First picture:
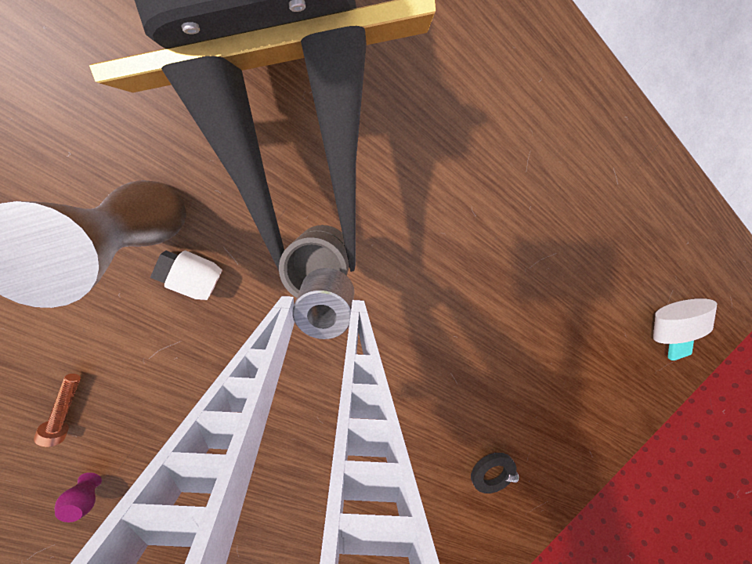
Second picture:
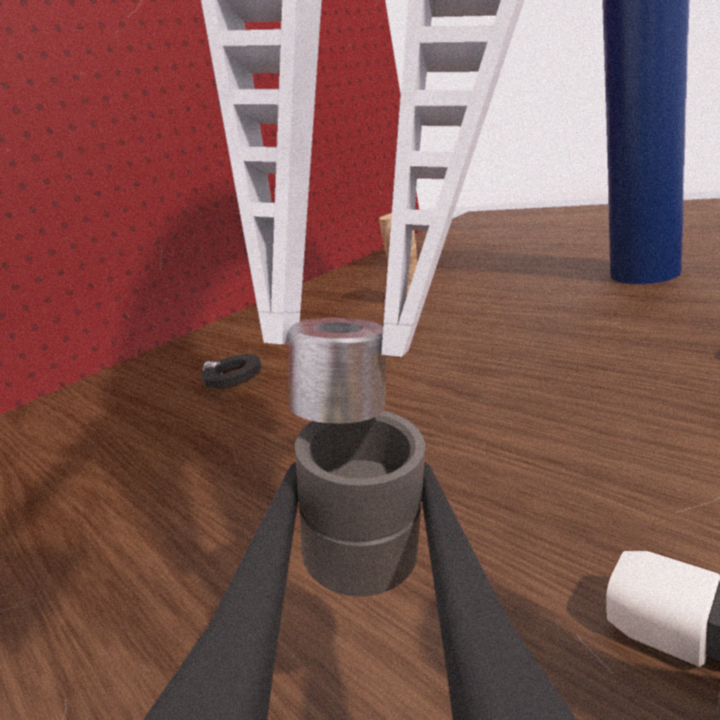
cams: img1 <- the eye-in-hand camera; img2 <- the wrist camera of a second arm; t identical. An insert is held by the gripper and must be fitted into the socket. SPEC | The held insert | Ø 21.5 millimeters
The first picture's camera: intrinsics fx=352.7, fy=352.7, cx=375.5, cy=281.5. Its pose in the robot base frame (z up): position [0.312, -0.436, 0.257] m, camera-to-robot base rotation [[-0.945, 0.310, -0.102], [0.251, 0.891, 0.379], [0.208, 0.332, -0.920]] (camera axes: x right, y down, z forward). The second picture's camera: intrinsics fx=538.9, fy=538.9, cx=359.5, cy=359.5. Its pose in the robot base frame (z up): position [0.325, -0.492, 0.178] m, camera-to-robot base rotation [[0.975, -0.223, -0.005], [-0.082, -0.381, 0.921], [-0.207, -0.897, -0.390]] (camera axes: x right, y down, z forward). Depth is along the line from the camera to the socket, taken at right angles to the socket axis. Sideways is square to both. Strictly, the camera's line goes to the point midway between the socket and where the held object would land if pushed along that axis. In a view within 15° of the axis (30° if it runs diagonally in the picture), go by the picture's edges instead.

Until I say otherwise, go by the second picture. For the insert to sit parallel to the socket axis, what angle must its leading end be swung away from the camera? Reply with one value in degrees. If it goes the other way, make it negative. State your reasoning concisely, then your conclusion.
If it were straight, the insert would be seen about 58° from end-on
It's seen about 69° from end-on
Its tail end leans 69 - 58 = 11° away from the camera, so its leading end points towards the camera
Answer: 11
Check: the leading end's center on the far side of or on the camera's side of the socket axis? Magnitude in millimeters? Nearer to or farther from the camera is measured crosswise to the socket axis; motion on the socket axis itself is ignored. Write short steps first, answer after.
The second picture: leading end at (337, 404), socket at (359, 442)
The first picture: leading end at (327, 291), socket at (312, 271)
Let g be the gap along the axis, d the offset away from the second picture's camera, and s the offset to the right in the second picture
s ≈ -5.0 mm
In the second picture it looks 8.4 mm out along the axis: 0.81 g + 0.58 d + 0.02 s = 8.4
In the first picture it looks 9.4 mm across the axis (right is positive): 0.7 d - 0.72 s = 9.4
Solving: g = 4.6 mm, d = 8.3 mm
Answer: Far side, 8.3 mm
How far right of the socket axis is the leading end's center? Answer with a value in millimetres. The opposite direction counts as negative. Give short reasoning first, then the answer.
Leading end at (337, 404), socket at (359, 442)
Gap along the axis ≈ 4.4 mm
Pushed straight in, it lands at (337, 421)
Its miss has a component of 22.3 px left
Scale that way ≈ 4.5 px/mm
Offset = 22.3 / 4.5 = 5.0 mm
Answer: -5.0
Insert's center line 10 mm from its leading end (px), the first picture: (324, 305)
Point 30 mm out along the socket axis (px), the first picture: (296, 297)
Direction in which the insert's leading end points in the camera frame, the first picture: [0.00, -0.49, 0.87]
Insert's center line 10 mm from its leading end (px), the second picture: (337, 362)
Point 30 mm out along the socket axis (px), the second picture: (359, 312)
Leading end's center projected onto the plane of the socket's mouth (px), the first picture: (329, 287)
